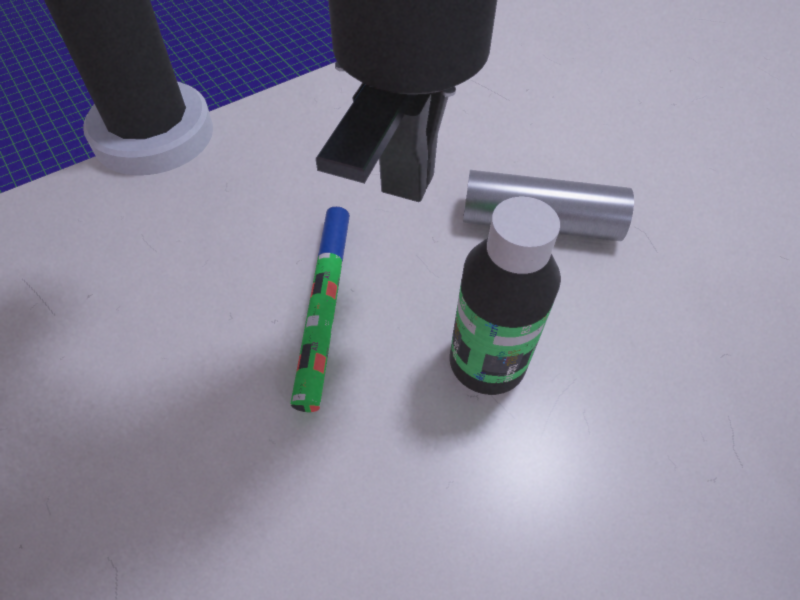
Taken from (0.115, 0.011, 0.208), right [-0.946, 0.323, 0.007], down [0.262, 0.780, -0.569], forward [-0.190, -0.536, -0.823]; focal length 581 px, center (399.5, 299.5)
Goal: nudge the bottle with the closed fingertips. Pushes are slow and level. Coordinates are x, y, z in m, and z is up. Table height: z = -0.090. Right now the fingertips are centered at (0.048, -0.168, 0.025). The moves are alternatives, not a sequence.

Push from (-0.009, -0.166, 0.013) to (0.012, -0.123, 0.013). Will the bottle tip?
Yes

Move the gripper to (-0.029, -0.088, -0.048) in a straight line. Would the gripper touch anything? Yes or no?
Yes
